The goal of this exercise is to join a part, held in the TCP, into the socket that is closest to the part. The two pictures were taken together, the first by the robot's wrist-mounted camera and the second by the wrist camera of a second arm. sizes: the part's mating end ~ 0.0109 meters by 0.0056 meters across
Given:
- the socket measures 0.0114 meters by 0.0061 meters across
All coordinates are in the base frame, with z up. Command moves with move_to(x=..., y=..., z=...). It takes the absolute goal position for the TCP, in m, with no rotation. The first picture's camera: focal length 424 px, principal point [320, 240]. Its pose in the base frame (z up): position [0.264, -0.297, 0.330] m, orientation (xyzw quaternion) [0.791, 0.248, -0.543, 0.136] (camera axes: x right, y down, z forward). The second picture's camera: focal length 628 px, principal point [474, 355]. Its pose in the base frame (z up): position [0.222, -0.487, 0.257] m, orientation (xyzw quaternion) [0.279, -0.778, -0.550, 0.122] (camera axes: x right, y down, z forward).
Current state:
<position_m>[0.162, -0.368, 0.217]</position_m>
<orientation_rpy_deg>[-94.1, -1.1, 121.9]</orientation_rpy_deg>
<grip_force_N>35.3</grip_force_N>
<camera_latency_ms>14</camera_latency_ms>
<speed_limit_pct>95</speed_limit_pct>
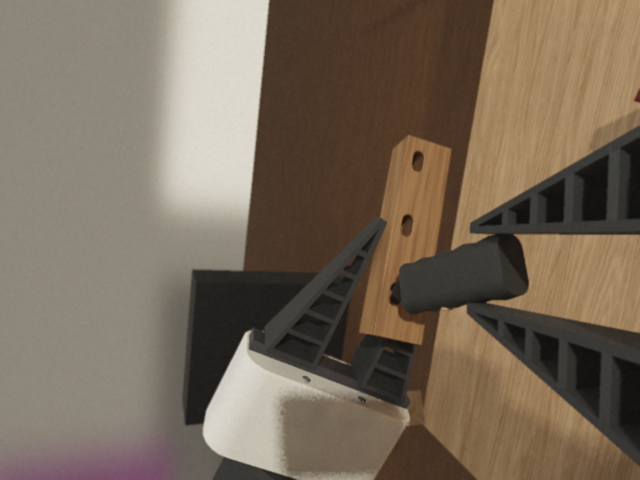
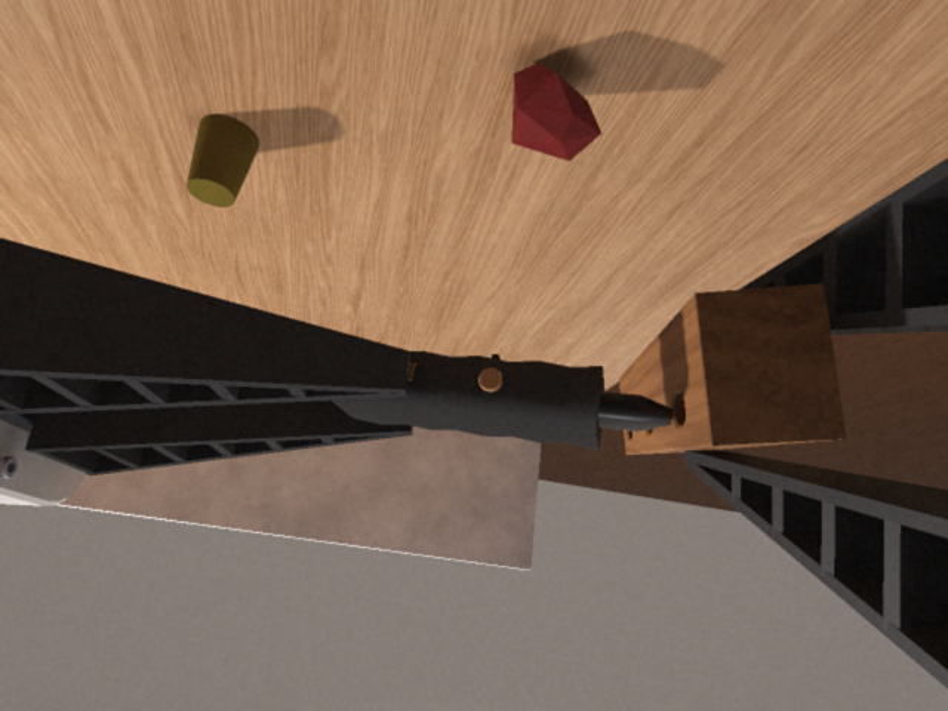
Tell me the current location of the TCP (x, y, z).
[0.162, -0.368, 0.217]

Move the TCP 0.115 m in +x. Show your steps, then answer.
Now at [0.162, -0.368, 0.217]
Move by [0.115, 0.000, 0.000]
x: 0.162 + 0.115 = 0.277
y: -0.368 + 0.000 = -0.368
z: 0.217 + 0.000 = 0.217
Answer: move_to(x=0.277, y=-0.368, z=0.217)

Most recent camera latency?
14 ms
